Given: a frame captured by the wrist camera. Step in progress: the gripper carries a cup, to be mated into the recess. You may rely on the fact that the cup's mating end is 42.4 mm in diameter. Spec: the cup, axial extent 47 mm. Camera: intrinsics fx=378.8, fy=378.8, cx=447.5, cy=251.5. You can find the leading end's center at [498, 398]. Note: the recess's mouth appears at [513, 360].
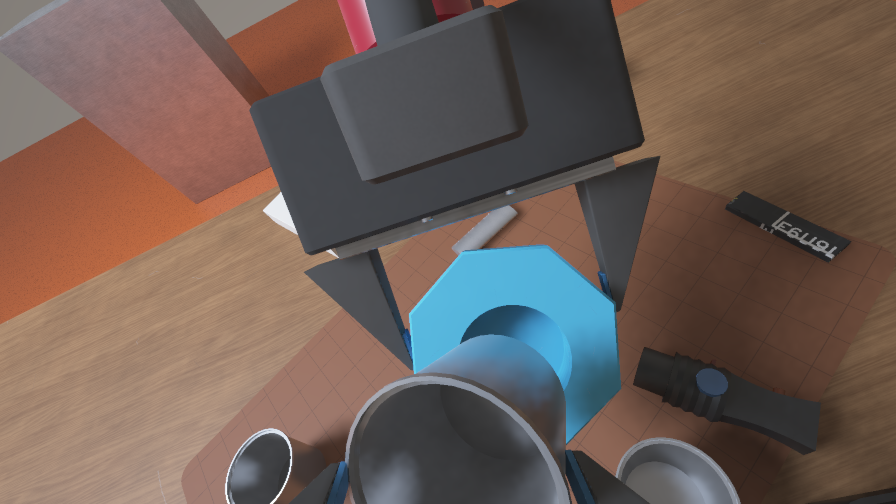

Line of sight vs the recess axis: 19°

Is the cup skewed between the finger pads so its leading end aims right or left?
Right
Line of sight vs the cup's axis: 29°
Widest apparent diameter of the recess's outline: 115 px
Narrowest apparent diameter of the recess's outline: 110 px
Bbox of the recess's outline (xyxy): [457, 304, 571, 416]

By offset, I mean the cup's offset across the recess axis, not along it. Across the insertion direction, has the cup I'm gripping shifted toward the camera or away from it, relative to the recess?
It has shifted away from the camera.

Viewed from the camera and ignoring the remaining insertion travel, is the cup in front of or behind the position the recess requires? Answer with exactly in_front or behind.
behind
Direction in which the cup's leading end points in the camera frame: [0.37, -0.08, 0.93]
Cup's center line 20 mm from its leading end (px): [481, 429]
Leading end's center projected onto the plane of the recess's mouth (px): [497, 363]
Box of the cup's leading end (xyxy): [439, 334, 565, 460]

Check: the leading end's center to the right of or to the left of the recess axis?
Left

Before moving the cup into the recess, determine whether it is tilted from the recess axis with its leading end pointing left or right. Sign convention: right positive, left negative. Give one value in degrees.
14
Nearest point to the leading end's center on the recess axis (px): [518, 395]
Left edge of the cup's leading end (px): [439, 393]
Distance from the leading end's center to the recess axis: 6.7 mm
